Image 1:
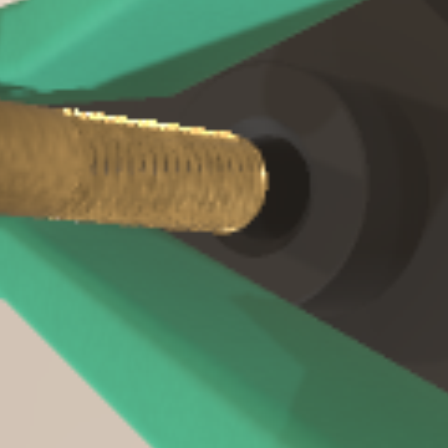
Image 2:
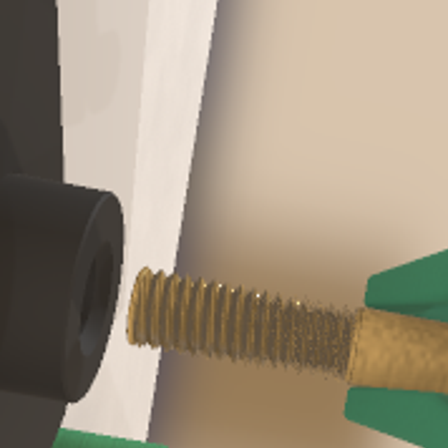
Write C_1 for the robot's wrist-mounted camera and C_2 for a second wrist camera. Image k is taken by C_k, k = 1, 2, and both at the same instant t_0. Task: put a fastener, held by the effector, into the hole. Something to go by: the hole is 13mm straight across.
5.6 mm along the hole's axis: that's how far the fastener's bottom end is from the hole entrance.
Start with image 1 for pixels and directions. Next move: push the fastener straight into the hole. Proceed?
Yes. It's lined up and straight, so guide it straight in.
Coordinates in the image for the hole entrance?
[255, 186]
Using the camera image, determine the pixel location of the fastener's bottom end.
[228, 183]
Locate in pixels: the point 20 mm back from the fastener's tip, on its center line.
[116, 170]
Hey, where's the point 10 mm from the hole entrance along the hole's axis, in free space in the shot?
[204, 180]
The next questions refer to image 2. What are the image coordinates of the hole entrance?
[97, 298]
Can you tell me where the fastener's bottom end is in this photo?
[136, 305]
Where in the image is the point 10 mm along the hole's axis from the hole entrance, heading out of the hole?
[166, 311]
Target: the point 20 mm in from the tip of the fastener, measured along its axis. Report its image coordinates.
[273, 330]
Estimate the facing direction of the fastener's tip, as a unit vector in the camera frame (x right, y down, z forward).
[-0.98, -0.18, -0.11]
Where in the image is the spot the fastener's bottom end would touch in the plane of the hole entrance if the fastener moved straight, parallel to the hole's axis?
[96, 298]
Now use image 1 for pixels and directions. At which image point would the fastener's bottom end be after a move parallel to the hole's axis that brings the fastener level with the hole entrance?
[256, 186]
